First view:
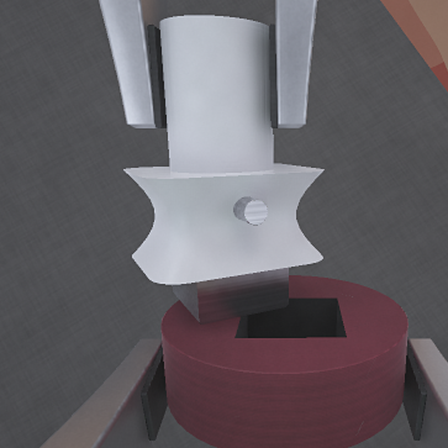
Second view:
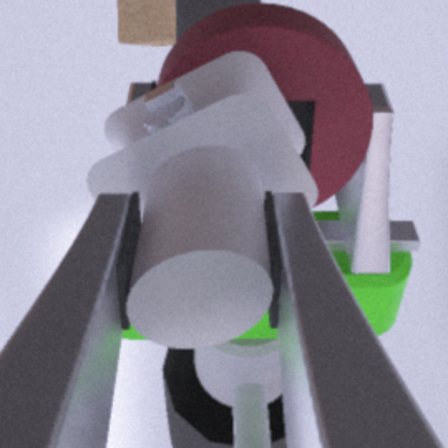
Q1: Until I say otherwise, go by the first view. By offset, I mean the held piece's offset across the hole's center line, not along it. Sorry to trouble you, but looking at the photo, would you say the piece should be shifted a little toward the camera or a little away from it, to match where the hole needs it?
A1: toward

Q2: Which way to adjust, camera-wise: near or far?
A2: Near.

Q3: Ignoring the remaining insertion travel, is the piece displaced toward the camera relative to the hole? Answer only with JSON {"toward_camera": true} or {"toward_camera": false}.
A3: {"toward_camera": false}

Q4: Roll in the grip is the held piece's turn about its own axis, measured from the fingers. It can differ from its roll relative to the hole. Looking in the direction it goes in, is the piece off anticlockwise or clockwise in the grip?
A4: anticlockwise

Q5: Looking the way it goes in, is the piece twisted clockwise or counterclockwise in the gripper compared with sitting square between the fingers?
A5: It's twisted counterclockwise in the gripper.

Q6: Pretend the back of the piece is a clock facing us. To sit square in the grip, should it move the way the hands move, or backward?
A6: It should move the way the hands move, 29°.

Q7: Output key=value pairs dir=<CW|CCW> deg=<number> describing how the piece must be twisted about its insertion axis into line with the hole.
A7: dir=CW deg=29

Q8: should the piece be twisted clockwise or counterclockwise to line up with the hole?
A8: clockwise

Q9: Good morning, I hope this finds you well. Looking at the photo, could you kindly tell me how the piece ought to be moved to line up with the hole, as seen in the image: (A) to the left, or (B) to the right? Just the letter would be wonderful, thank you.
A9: B
